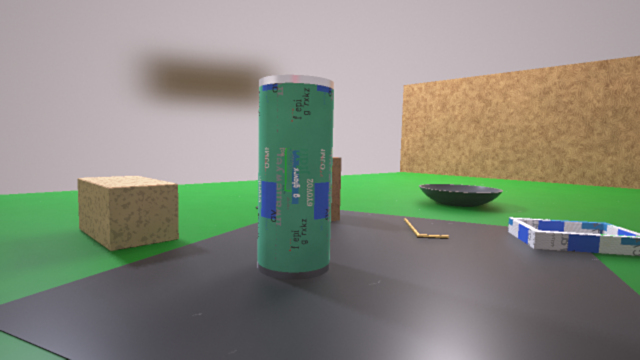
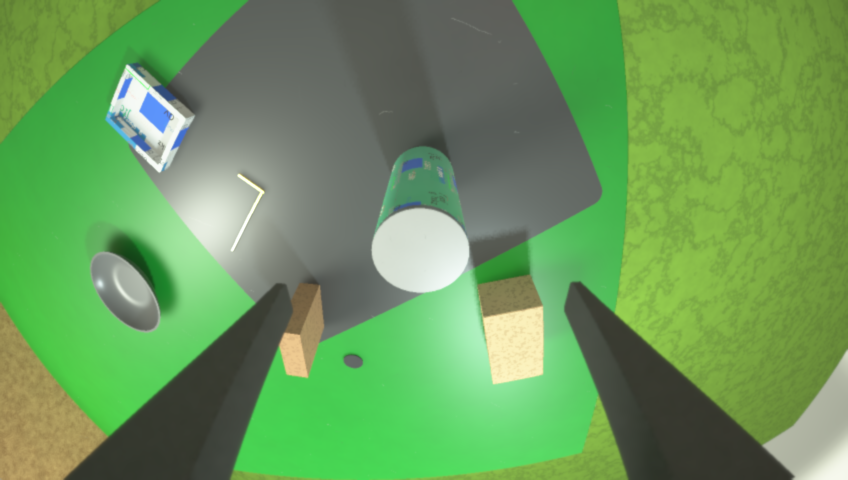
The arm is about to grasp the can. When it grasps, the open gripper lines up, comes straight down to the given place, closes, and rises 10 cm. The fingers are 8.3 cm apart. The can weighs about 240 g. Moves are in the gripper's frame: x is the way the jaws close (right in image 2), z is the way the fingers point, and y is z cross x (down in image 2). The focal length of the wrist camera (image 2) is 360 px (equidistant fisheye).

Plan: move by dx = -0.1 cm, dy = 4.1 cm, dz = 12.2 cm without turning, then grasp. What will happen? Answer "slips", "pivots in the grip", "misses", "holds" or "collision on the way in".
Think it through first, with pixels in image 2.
Open fingertips: (362, 231) and (491, 230)
Their height above the table: 9.8 cm
Way in: clear.
The fingers overlap it by 3.6 cm from their tips.
Width at the pads: 5.3 cm
Once gripped, the pads press on it head-on.
Weight: about 240 g
Center of mass: (421, 204), 0.5 cm horizontally from the middle of where it's gripped
The pads can hold that.
Answer: holds

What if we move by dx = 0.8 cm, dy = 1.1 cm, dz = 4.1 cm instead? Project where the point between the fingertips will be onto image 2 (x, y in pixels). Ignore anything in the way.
(447, 257)

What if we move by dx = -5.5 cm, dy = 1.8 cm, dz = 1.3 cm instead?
(277, 313)

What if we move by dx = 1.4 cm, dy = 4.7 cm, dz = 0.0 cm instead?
(467, 395)

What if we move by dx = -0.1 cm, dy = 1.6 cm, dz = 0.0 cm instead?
(424, 338)
